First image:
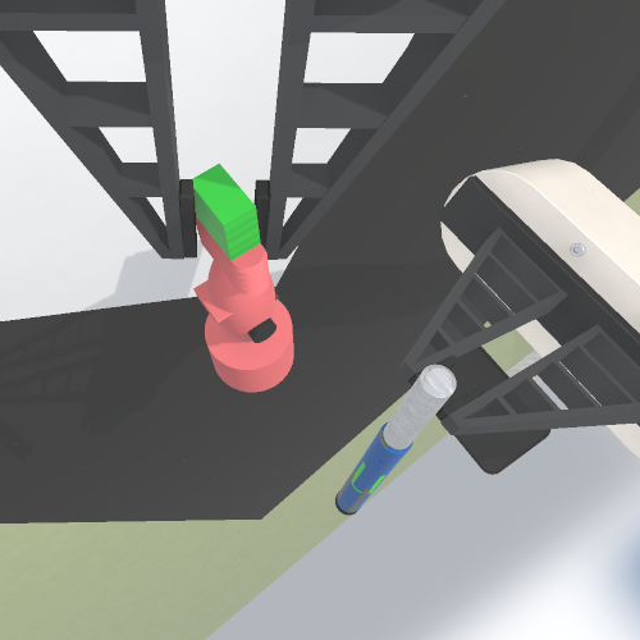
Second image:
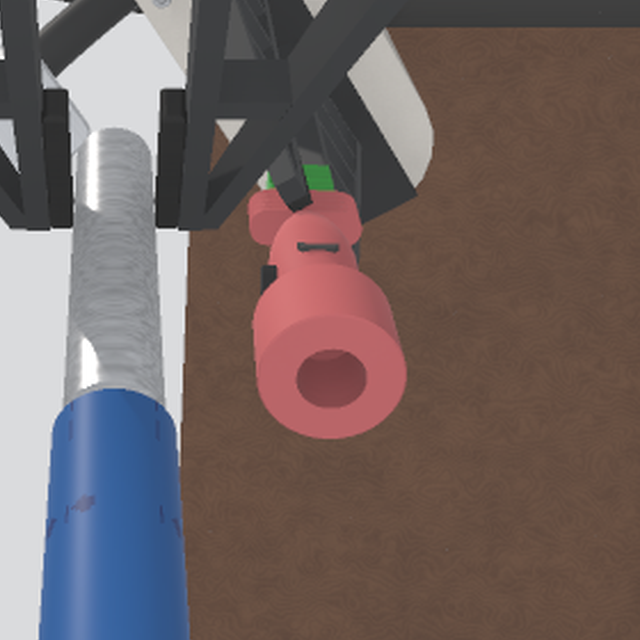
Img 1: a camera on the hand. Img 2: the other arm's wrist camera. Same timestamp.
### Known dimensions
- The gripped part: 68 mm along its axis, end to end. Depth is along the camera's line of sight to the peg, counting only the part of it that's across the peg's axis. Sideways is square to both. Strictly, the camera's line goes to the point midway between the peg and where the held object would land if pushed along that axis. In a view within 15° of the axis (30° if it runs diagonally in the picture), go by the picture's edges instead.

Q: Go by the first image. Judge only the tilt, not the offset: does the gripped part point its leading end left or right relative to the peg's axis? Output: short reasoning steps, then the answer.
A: Leading end at [253, 353]
50 mm back along its center line: [232, 250]
If it were straight, that would be at [263, 250]
The difference has a component of 27.1 px left
At about 5.12 px/mm, that's 27.1 / 5.12 = 5.3 mm
Its rear end leans asin(5.3 / 50) = 6° that way, so its leading end points right
So: Right
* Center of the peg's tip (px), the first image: [440, 378]
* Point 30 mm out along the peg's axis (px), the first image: [477, 328]
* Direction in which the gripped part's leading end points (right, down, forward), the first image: [0.11, 0.52, 0.85]
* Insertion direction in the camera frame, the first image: [-0.01, 0.52, 0.86]
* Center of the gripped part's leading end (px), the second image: [331, 379]
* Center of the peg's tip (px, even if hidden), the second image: [114, 155]
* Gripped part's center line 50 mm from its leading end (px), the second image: [304, 222]
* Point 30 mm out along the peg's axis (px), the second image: [114, 55]
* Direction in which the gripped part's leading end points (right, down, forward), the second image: [-0.07, 0.43, -0.90]
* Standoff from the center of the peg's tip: 2.9 mm
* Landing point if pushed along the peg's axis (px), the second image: [334, 392]
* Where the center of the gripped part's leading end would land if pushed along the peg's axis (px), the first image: [252, 358]
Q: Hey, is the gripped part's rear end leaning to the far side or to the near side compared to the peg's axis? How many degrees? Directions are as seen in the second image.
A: Far side, 6°
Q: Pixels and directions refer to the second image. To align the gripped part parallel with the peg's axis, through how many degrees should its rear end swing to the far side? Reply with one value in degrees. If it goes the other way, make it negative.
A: -6
